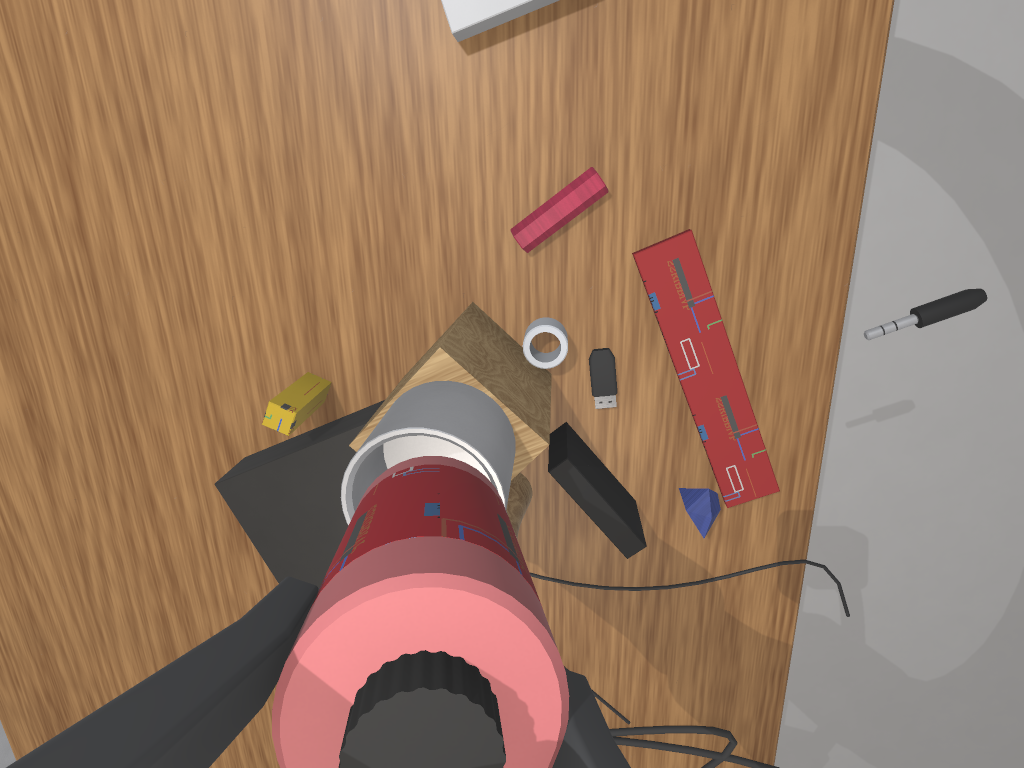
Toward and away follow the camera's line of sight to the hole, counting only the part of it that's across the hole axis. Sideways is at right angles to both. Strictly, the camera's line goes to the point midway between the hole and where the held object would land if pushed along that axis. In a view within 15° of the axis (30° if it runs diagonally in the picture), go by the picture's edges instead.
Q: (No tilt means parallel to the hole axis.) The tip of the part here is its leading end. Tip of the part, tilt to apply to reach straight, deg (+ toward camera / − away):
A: 17°

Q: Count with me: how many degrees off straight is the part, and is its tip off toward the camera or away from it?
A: 17 degrees, away from the camera.

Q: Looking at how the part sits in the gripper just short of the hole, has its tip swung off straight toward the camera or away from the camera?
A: Its tip has swung 17° away from the camera.

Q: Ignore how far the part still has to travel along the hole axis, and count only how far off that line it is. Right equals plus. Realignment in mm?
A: -6.9 mm

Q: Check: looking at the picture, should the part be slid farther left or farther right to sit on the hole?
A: Farther left

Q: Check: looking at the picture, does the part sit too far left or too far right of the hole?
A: Too far right

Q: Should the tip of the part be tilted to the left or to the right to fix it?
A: The tip should be tilted to the right.

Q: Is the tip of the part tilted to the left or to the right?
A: The tip is tilted to the left.

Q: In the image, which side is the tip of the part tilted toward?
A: Left
